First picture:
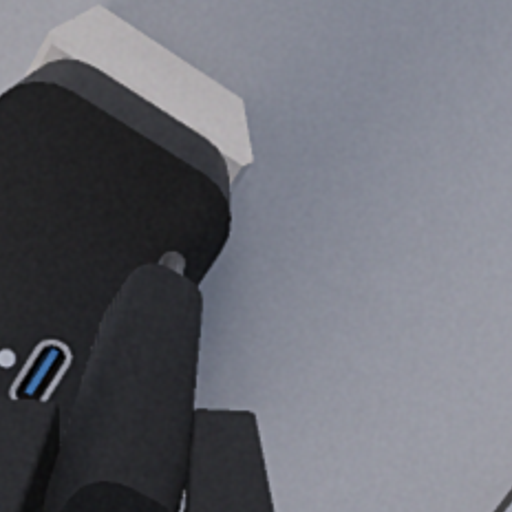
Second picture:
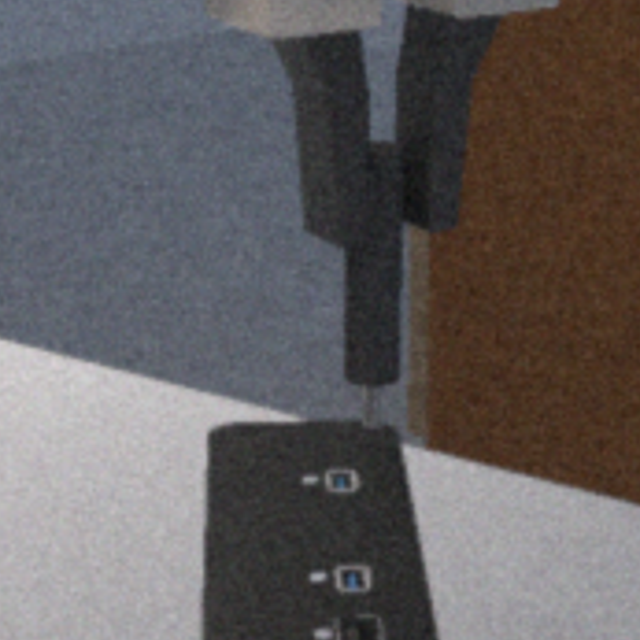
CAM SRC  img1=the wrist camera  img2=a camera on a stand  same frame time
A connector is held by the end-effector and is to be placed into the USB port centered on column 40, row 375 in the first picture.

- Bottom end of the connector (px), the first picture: (158, 281)
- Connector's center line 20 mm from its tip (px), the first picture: (138, 380)
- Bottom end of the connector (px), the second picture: (371, 421)
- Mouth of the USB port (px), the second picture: (341, 481)
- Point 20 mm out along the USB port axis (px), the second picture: (341, 340)
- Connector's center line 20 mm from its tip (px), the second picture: (373, 287)
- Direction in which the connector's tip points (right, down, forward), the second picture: [-0.01, 0.90, 0.44]
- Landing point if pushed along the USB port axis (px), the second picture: (370, 442)
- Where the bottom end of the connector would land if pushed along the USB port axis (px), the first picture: (160, 271)
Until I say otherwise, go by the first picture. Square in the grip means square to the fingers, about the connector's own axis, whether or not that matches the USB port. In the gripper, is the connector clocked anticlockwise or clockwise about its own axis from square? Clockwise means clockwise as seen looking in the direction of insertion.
Clockwise
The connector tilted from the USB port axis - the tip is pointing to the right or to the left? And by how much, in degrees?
0 degrees
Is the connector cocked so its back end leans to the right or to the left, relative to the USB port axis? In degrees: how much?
0 degrees
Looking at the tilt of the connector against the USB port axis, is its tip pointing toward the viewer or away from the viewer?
Toward
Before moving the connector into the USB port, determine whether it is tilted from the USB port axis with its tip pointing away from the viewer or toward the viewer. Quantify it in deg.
3 degrees toward
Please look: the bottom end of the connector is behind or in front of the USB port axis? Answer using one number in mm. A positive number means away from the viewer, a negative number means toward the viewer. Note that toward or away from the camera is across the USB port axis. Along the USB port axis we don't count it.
-17
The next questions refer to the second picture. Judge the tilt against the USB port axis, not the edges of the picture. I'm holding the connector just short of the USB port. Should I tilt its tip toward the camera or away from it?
Toward the camera.
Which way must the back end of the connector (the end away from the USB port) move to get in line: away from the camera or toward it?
Away from the camera
